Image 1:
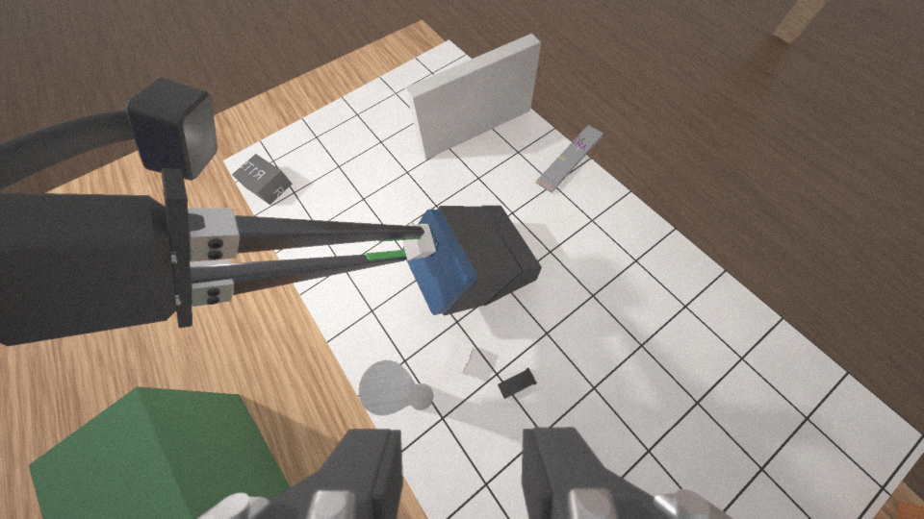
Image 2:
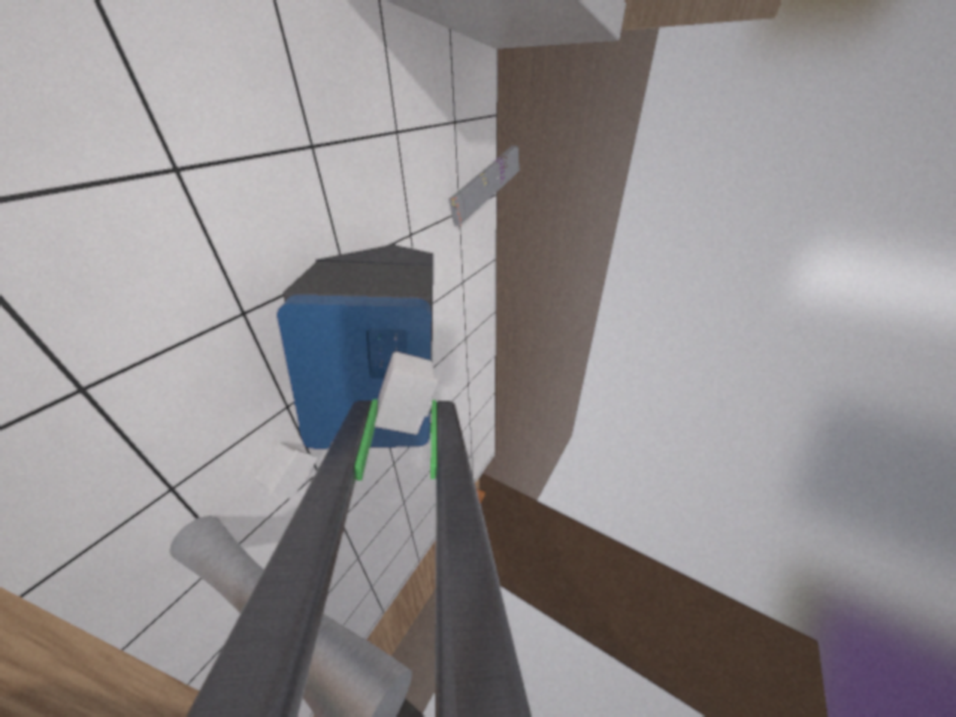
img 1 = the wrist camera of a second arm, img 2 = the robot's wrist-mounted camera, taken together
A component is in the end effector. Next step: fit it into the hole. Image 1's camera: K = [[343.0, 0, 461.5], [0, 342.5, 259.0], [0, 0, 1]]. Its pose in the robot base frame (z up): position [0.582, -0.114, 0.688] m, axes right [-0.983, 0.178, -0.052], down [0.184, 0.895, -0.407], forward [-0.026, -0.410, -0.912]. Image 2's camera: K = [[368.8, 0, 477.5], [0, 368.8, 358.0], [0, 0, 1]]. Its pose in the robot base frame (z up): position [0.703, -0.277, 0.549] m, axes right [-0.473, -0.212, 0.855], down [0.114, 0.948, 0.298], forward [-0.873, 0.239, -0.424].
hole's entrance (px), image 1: (430, 240)

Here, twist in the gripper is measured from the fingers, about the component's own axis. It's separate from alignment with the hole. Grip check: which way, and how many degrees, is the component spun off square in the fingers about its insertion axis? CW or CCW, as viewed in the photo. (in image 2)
CW 18.0°

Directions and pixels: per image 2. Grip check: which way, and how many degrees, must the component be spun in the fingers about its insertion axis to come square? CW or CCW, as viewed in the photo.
CCW 18.0°
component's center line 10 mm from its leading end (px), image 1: (415, 241)
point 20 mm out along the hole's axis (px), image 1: (407, 242)
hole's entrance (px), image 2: (387, 354)
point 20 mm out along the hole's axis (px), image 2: (381, 383)
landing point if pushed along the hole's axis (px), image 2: (406, 366)
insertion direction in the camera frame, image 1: [0.74, -0.09, 0.66]
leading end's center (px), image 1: (426, 241)
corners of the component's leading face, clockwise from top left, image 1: (416, 231), (428, 223), (436, 251), (424, 258)

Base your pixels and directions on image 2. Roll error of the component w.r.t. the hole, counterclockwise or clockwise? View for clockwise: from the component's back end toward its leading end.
clockwise

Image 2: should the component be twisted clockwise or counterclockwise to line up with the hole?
counterclockwise
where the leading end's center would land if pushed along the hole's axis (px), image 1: (437, 240)

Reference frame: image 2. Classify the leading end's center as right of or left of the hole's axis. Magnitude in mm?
8 mm right

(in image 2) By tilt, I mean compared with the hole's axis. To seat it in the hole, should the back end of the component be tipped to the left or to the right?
left
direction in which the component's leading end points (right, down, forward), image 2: [-0.16, -0.50, 0.85]

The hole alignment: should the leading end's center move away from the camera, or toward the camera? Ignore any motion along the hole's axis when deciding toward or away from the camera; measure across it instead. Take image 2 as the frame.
toward

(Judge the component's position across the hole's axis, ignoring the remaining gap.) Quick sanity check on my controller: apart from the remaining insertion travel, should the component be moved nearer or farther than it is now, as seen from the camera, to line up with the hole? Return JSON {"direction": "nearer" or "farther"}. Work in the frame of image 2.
{"direction": "nearer"}
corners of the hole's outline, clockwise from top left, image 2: (365, 328), (406, 329), (407, 378), (369, 378)
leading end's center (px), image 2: (405, 380)
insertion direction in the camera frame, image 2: [-0.11, -0.48, 0.87]
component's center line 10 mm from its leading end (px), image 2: (405, 396)
